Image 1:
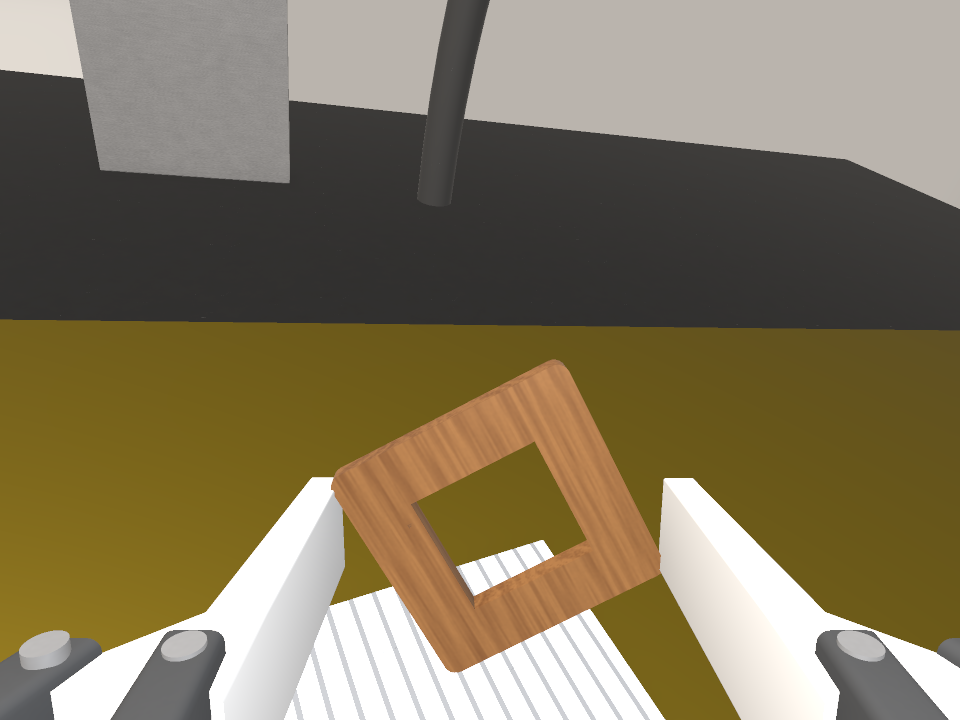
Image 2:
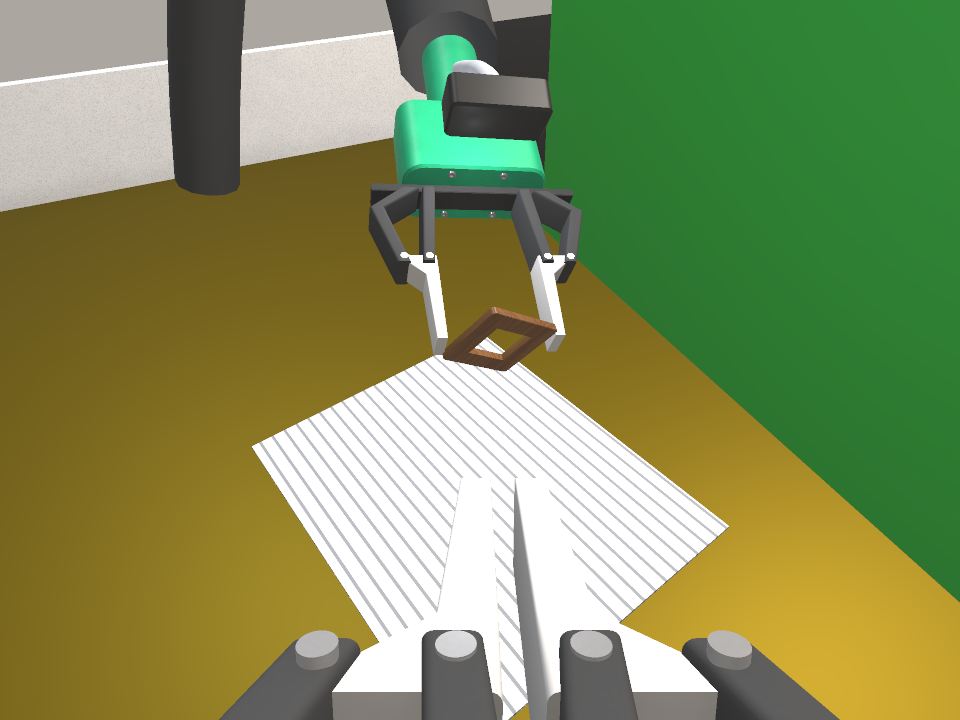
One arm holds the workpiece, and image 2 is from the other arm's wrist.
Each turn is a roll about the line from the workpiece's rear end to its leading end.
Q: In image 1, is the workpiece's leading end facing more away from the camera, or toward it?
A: away

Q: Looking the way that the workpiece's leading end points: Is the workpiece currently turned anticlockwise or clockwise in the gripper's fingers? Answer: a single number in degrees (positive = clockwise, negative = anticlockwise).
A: -28

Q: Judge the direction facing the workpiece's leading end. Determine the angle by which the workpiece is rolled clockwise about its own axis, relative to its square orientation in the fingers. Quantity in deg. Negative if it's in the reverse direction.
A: +28

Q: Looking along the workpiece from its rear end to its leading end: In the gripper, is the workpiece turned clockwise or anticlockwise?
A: anticlockwise
